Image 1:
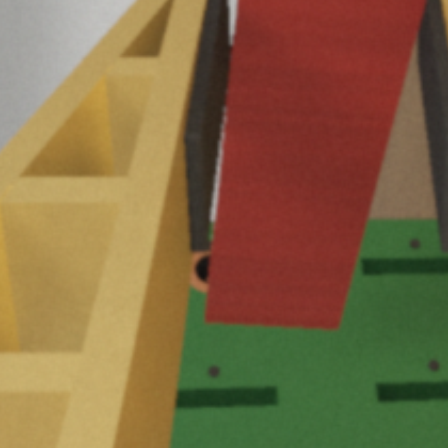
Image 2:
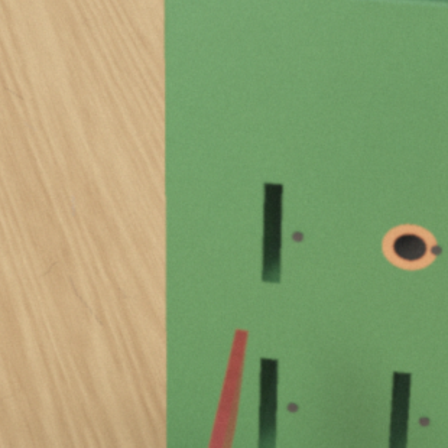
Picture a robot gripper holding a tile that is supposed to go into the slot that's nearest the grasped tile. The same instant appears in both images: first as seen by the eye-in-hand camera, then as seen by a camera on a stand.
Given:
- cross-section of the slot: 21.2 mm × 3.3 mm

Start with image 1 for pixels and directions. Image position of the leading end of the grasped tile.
(271, 320)
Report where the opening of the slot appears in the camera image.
(214, 397)
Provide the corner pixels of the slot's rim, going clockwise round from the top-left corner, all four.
(150, 390), (277, 386), (278, 405), (150, 409)
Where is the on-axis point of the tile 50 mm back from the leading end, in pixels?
(307, 123)
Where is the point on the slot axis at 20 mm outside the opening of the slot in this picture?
(223, 342)
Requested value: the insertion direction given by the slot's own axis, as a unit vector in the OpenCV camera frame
[-0.13, 0.69, 0.72]
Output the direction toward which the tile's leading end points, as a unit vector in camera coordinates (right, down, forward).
[-0.12, 0.69, 0.72]
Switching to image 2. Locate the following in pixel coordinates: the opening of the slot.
(272, 233)
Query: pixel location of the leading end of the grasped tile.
(236, 377)
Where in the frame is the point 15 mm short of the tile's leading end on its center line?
(222, 440)
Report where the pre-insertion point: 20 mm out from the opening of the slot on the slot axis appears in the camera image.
(256, 306)
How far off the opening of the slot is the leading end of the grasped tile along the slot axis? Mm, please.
30.2 mm
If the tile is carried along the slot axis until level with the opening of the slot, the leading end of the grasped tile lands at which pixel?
(261, 262)
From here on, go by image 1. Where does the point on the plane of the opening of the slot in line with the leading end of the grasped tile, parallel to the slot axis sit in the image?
(253, 406)
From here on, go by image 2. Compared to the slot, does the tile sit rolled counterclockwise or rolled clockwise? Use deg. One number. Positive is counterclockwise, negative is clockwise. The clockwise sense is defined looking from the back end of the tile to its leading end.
-5
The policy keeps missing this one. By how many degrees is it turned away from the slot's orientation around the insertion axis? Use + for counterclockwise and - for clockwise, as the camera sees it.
-5°
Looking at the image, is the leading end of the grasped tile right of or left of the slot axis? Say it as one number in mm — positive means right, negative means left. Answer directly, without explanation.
-0.7
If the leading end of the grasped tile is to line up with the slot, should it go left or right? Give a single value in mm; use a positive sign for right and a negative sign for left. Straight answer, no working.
0.7
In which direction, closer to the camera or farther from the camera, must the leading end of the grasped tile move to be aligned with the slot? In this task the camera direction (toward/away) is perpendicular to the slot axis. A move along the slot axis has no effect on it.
Closer
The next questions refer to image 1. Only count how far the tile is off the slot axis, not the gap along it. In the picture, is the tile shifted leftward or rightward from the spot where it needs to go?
It's shifted rightward.
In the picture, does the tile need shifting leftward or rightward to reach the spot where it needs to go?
It needs shifting leftward.
